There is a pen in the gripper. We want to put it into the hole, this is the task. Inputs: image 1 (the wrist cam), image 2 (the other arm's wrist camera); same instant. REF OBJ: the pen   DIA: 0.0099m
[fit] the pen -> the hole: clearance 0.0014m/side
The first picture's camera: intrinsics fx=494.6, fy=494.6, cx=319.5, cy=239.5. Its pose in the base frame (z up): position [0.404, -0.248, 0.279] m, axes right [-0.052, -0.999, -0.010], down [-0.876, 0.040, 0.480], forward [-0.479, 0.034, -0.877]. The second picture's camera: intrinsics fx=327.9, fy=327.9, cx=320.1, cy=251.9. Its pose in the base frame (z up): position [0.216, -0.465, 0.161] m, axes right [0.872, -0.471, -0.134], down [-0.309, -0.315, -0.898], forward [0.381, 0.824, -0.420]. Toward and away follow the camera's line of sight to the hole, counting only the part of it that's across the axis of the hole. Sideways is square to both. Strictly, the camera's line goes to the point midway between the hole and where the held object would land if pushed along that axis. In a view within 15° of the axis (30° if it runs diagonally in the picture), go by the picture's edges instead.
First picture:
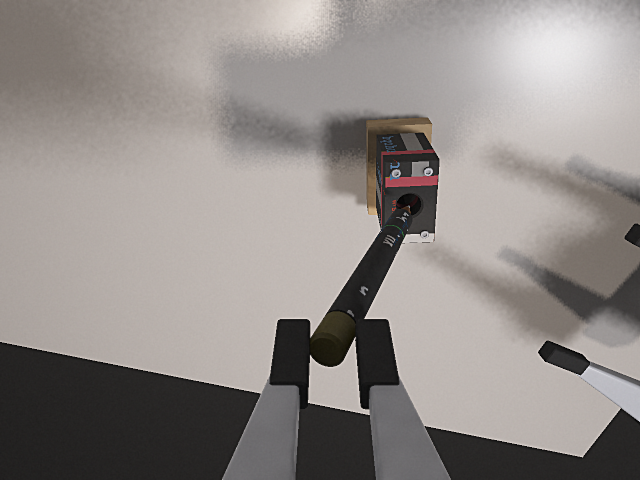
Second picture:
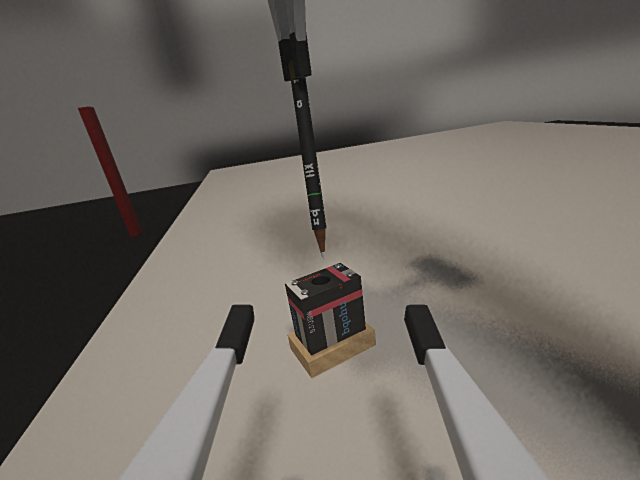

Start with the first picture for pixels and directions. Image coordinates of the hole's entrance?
x=409, y=205

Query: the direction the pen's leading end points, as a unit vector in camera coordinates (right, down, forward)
[0.32, -0.34, 0.89]

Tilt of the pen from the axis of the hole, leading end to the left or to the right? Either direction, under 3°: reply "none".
right

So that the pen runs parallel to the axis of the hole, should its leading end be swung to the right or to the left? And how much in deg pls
left, 14°

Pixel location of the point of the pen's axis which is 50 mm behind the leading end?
x=388, y=241

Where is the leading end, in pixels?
x=408, y=206

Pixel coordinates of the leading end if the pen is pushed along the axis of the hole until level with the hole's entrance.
x=404, y=195

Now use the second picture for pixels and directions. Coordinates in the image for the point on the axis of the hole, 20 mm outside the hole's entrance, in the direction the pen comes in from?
x=316, y=253

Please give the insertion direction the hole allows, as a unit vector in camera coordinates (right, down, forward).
[0.13, 0.90, 0.42]

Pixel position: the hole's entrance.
x=320, y=279

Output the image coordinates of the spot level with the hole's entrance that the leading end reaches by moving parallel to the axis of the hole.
x=326, y=275

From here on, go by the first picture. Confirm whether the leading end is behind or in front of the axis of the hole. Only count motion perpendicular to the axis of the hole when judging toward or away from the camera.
in front

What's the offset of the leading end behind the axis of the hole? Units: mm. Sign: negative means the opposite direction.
-6

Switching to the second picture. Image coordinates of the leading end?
x=323, y=259

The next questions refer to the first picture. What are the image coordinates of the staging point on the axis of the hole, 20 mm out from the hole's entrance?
x=415, y=223

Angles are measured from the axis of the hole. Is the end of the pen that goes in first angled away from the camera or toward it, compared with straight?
away

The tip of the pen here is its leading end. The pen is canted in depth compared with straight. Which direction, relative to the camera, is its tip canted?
Away from the camera

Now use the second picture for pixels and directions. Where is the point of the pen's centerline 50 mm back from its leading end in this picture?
x=313, y=185
